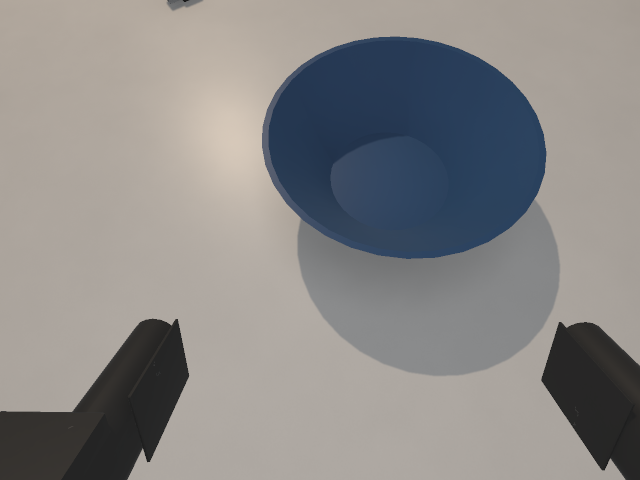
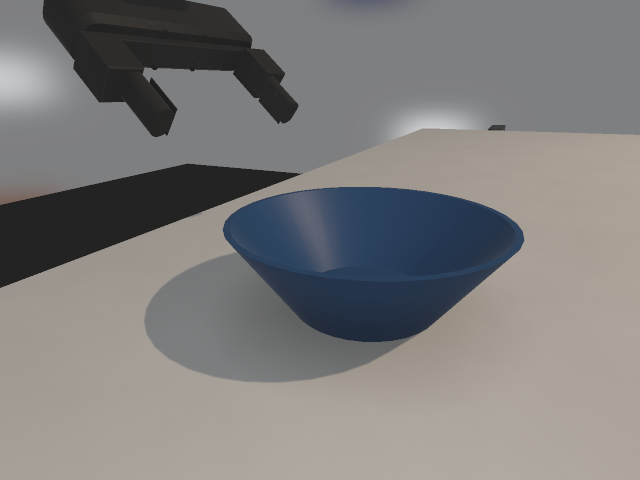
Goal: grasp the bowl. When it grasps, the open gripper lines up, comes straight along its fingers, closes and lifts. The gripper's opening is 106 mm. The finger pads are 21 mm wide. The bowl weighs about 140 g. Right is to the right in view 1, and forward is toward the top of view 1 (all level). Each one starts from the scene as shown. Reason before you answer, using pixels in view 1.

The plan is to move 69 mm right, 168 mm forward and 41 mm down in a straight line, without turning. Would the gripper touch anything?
Path of the gripper's tip: (364, 350) to (463, 62)
Height above the table: 95 mm to 54 mm
Nothing is in the way.
Answer: No.

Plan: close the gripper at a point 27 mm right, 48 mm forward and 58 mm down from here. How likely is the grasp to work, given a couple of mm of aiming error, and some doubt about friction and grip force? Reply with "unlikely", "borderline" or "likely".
Open fingertips: (296, 268) and (517, 269)
Their height above the table: 37 mm
Way in: clear.
The fingers overlap it by 7 mm from their tips.
They meet a corner or a slope.
That's too steep for friction to hold.
Answer: unlikely

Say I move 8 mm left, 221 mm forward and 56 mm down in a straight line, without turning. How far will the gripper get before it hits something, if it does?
Path of the gripper's tip: (364, 350) to (328, 27)
Height above the table: 95 mm to 40 mm
After 195 mm, a finger hits the bowl at (438, 56).
Answer: About 195 mm

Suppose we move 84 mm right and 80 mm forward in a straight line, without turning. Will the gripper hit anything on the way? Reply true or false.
Path of the gripper's tip: (364, 350) to (575, 132)
Height above the table: 95 mm to 95 mm
Nothing is in the way.
Answer: false
